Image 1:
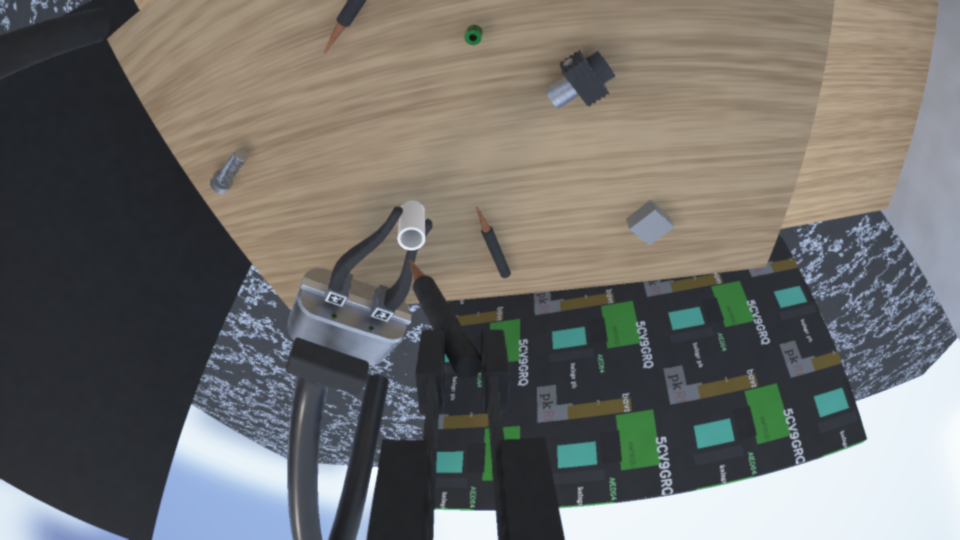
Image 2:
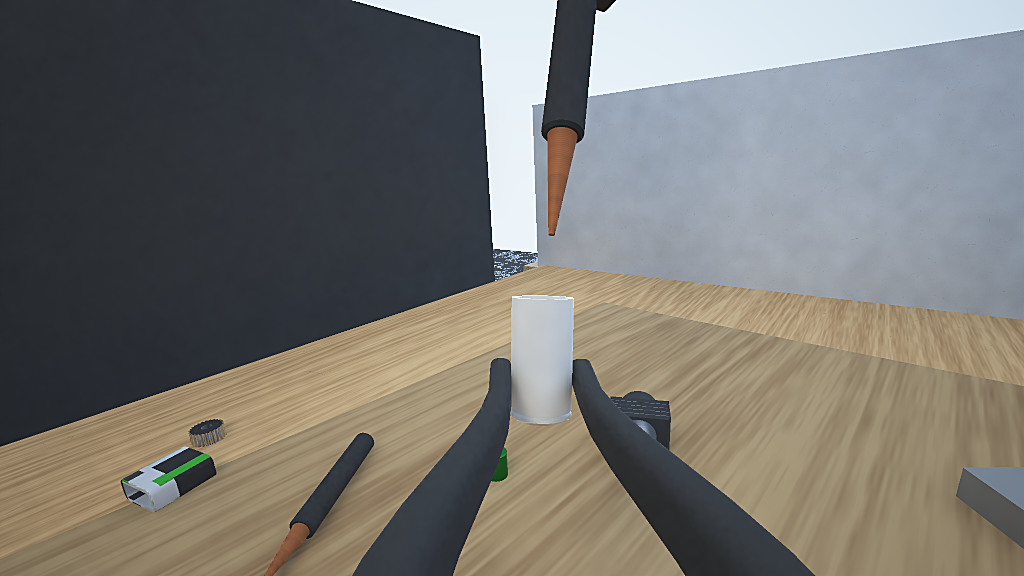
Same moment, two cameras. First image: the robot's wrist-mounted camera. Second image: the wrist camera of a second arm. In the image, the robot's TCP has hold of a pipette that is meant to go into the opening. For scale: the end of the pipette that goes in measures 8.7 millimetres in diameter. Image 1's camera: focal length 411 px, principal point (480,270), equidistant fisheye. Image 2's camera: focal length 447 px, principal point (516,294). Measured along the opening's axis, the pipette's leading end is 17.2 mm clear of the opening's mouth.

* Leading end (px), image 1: (410,261)
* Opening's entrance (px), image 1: (411,238)
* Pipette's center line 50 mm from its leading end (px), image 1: (433,303)
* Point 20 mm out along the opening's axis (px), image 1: (411,258)
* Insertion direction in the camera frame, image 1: [-0.12, -0.64, 0.76]
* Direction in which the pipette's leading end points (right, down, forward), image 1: [-0.37, -0.43, 0.82]
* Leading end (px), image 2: (551,234)
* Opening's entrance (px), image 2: (542,297)
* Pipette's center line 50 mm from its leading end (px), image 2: (568,79)
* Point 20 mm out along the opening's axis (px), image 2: (544,225)
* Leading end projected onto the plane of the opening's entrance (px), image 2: (550,298)
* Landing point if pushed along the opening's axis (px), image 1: (410,244)
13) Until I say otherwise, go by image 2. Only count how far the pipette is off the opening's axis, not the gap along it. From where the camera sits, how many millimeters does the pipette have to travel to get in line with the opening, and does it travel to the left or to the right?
2.1 mm, to the left
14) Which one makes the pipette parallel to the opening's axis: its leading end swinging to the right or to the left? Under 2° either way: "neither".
Right
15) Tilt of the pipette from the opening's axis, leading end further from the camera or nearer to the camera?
Nearer
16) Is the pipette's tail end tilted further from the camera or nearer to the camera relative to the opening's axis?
Further
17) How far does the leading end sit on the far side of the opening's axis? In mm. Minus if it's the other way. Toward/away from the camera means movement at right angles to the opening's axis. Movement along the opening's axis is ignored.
-3.9
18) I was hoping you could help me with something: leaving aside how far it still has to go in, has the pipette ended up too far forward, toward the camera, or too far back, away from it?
forward
